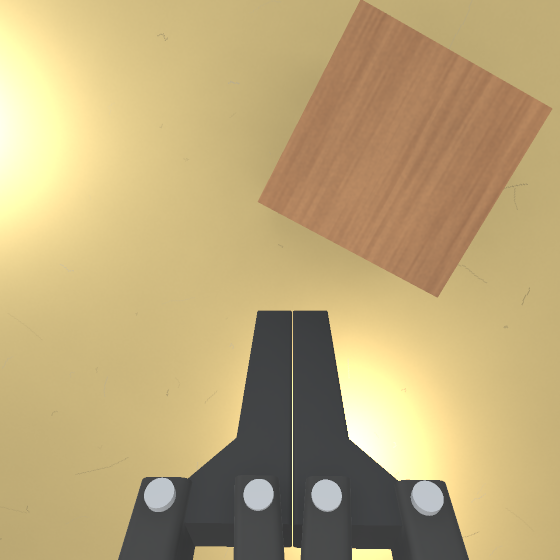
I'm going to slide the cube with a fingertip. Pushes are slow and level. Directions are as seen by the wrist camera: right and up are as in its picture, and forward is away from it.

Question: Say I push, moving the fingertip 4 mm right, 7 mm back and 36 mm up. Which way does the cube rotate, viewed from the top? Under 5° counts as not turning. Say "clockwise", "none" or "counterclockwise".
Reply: clockwise
